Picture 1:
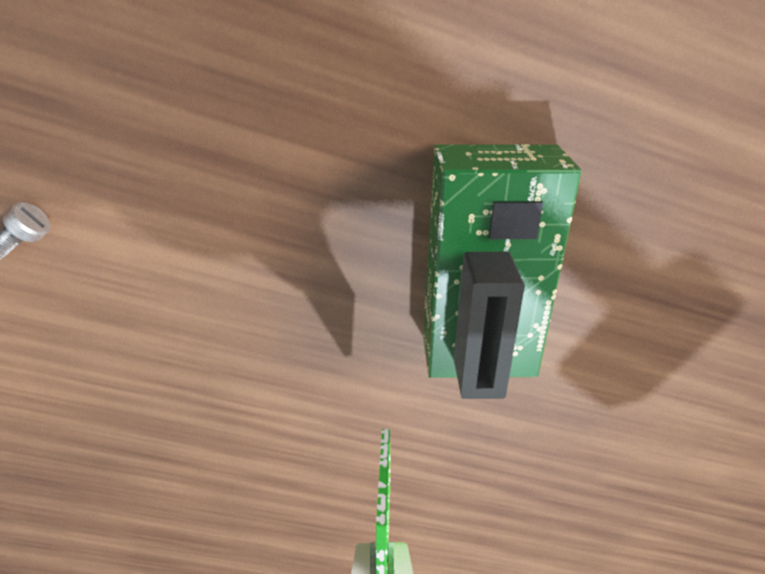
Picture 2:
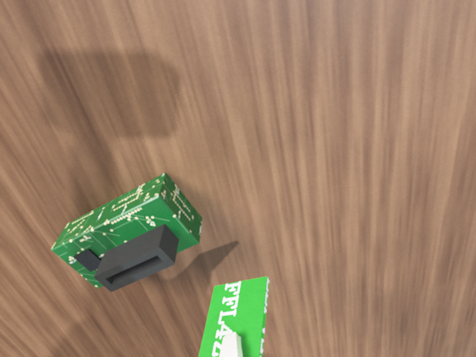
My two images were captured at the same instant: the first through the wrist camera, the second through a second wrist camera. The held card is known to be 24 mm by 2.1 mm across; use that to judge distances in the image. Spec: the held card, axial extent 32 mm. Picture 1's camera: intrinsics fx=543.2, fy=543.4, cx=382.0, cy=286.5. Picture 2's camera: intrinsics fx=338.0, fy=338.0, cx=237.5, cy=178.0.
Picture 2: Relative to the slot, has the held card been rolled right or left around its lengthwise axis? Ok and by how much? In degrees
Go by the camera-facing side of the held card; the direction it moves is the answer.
0°
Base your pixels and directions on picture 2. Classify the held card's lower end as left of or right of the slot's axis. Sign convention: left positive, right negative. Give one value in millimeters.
-43
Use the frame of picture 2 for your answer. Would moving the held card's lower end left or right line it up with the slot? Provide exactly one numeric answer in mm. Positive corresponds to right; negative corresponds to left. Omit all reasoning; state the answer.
-43
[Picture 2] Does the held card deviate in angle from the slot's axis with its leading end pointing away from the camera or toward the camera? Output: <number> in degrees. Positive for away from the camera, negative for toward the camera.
-11
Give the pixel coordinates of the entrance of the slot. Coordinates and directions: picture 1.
(490, 345)
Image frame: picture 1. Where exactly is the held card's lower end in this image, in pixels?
(385, 469)
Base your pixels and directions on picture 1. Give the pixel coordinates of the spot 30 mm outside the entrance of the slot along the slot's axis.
(522, 450)
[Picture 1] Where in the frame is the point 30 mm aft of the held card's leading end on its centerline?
(381, 567)
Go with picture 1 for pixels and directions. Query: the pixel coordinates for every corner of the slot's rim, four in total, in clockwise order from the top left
(487, 296), (507, 296), (493, 388), (475, 388)
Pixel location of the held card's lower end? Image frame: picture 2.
(241, 282)
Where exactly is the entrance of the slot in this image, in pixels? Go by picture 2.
(133, 270)
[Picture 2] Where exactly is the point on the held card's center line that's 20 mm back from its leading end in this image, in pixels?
(233, 332)
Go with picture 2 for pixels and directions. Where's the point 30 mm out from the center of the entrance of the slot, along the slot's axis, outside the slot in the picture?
(111, 340)
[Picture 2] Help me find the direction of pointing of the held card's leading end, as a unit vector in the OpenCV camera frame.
[0.15, -0.65, 0.74]
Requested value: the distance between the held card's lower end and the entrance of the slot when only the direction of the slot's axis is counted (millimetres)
4 mm
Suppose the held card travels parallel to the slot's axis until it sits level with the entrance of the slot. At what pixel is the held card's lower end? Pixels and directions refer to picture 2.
(240, 273)
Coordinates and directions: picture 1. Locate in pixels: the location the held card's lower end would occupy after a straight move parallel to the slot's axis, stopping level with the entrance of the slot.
(385, 455)
